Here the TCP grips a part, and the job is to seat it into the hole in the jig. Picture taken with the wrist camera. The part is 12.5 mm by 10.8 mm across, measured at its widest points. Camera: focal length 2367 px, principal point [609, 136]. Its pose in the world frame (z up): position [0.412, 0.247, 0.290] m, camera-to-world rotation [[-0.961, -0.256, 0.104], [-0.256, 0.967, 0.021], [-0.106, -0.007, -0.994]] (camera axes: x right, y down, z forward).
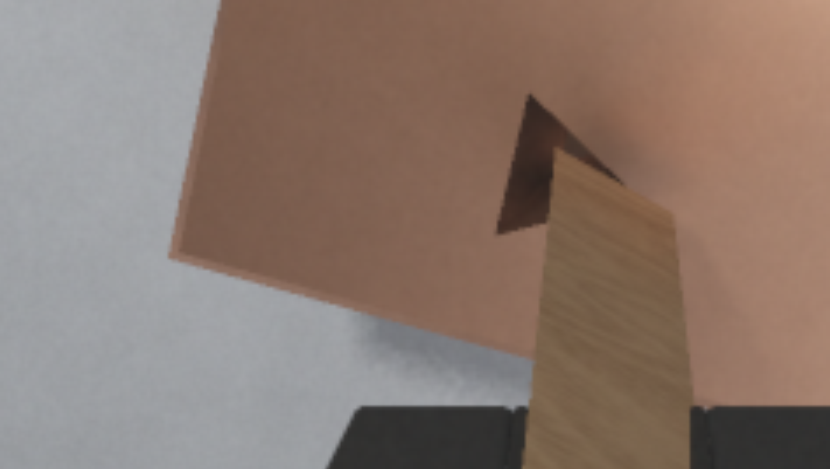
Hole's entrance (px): [553, 175]
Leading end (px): [595, 213]
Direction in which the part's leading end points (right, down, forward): [0.00, -0.21, 0.98]
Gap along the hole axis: 9.0 mm
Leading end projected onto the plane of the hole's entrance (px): [610, 193]
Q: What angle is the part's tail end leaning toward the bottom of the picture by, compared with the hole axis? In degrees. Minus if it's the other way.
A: 1
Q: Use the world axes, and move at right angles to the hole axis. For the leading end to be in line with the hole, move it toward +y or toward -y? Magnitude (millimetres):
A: -y, 0.2 mm
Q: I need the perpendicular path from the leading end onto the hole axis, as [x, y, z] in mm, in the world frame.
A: [5.7, -0.2, 0.0]
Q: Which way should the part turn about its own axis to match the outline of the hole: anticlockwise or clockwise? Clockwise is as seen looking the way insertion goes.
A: Clockwise
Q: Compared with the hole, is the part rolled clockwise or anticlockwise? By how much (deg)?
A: Anticlockwise, 13 degrees
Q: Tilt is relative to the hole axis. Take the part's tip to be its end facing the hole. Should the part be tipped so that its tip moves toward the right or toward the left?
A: Its tip should move toward the right.
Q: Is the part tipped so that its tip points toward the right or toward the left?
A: Its tip points toward the left.
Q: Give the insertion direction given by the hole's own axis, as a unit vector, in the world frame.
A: [0.00, -0.20, -0.98]
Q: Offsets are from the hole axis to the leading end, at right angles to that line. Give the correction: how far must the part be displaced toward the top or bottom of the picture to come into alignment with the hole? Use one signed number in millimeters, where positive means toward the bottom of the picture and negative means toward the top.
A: -1.5 mm
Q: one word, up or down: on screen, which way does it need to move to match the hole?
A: up
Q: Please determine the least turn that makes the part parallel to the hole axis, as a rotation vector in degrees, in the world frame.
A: [-1, 9, -2]
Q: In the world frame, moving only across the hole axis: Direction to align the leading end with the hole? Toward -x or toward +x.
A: +x
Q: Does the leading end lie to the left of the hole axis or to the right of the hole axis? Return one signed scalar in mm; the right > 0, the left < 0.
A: 5.5
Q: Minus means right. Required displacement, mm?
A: 5.5 mm
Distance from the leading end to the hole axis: 5.7 mm
